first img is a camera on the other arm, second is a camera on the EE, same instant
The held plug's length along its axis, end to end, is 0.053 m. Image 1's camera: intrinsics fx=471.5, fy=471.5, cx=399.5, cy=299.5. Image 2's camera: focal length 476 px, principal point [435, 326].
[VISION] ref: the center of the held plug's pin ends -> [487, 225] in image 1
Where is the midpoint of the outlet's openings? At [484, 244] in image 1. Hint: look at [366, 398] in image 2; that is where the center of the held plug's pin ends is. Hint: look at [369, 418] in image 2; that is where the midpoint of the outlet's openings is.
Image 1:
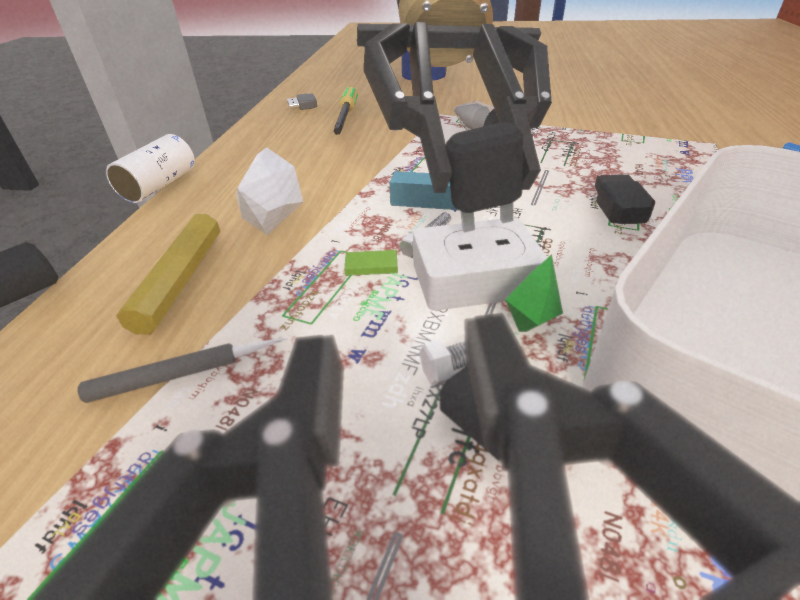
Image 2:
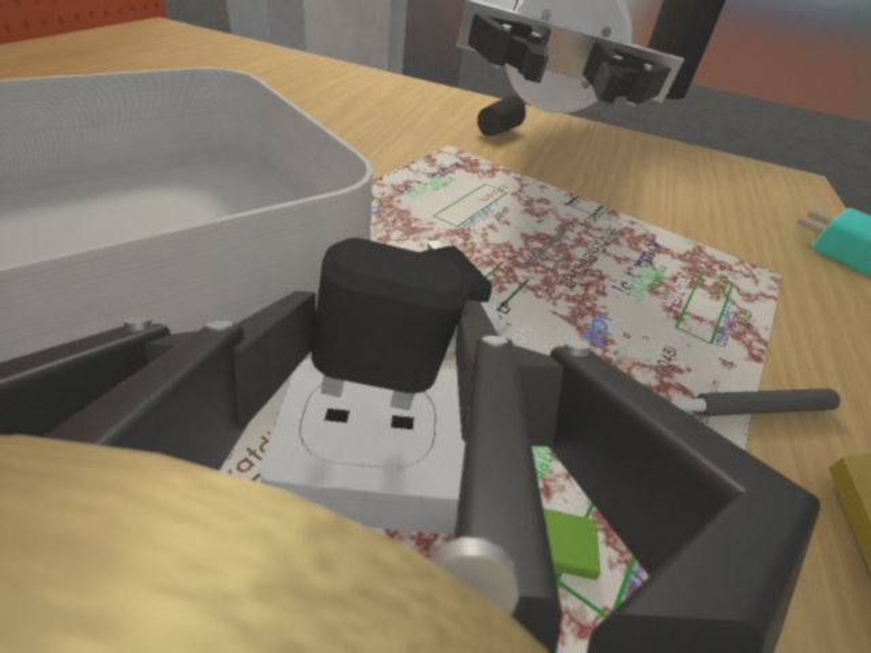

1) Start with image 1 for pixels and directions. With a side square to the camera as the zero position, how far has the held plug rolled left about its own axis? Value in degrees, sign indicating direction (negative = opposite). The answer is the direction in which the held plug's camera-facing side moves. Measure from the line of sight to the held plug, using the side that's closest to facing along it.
-17

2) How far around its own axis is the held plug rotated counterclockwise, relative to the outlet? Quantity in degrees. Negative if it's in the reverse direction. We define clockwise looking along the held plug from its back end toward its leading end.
0

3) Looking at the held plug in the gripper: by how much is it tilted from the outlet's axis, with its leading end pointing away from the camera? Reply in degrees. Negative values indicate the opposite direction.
3

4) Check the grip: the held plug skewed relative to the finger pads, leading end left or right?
Right

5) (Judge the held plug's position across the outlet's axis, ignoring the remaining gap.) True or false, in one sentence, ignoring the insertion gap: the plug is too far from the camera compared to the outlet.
True, it is too far from the camera.

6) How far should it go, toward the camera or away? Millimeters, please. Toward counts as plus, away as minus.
+1.3 mm

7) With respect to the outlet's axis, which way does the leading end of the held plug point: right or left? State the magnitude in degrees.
Right, 7°

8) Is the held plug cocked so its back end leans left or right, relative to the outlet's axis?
Left

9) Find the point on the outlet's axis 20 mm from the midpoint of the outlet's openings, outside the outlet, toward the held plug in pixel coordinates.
[487, 213]

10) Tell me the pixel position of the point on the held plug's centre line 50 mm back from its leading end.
[483, 139]

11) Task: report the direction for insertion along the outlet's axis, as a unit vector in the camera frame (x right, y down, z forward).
[0.03, 0.77, 0.64]

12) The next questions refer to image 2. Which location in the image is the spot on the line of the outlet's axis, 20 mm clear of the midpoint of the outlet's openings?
[371, 379]

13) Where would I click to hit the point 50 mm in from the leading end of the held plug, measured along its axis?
[397, 274]

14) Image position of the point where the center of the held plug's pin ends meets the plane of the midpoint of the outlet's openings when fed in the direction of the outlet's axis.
[365, 420]

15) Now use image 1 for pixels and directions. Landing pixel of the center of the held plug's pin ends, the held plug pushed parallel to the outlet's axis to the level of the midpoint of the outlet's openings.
[485, 243]
